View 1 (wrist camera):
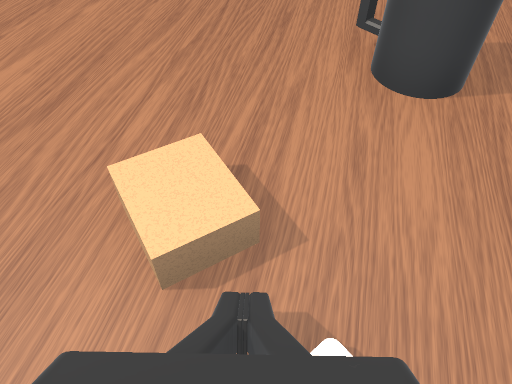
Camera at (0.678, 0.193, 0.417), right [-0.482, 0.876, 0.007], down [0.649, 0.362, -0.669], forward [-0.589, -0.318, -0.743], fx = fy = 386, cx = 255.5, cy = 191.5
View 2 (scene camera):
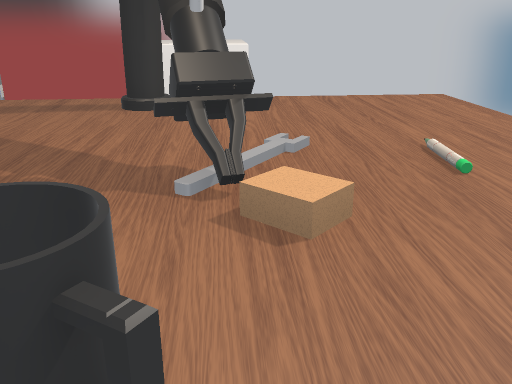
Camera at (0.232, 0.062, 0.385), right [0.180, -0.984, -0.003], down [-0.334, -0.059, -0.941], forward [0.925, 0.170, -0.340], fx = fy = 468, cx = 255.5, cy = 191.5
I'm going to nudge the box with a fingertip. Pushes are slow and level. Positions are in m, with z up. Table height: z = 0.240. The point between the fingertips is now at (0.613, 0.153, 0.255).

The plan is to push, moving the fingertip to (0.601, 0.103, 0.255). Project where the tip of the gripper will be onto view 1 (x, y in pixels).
(169, 243)

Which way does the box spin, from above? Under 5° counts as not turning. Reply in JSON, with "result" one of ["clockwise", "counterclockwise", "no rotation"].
{"result": "clockwise"}

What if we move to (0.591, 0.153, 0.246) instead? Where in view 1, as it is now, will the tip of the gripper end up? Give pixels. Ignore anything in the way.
(268, 279)

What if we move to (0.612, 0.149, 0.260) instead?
(238, 297)

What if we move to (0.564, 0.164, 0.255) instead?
(311, 239)

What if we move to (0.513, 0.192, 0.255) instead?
(392, 193)

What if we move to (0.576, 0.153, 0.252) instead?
(281, 251)
